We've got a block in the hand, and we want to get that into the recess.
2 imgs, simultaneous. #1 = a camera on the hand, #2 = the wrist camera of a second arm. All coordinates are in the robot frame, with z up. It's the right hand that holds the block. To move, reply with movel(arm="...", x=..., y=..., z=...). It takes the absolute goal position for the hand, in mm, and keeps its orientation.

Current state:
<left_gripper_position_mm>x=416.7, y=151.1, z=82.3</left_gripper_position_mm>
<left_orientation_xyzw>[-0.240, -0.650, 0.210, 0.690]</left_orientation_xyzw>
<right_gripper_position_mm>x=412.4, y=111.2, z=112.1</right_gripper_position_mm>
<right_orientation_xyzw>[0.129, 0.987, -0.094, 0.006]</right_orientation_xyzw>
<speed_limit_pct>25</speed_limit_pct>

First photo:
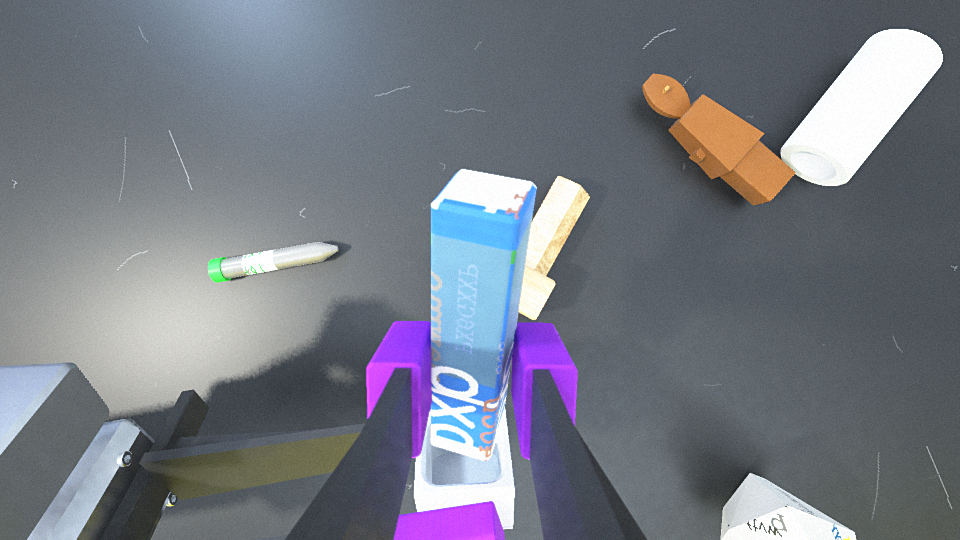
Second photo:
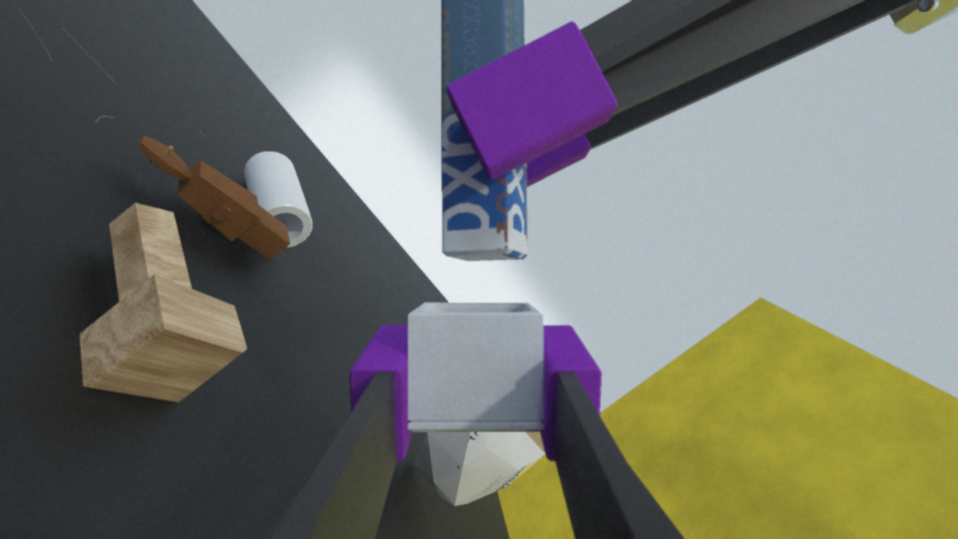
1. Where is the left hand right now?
x=416.7, y=151.1, z=82.3
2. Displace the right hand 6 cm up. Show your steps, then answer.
Now at x=412.4, y=111.2, z=112.1
Move by x=0.0, y=0.0, z=60.0
x: 412.4 + 0.0 = 412.4
y: 111.2 + 0.0 = 111.2
z: 112.1 + 60.0 = 172.1
Final answer: movel(arm="right", x=412.4, y=111.2, z=172.1)
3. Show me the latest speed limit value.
25%
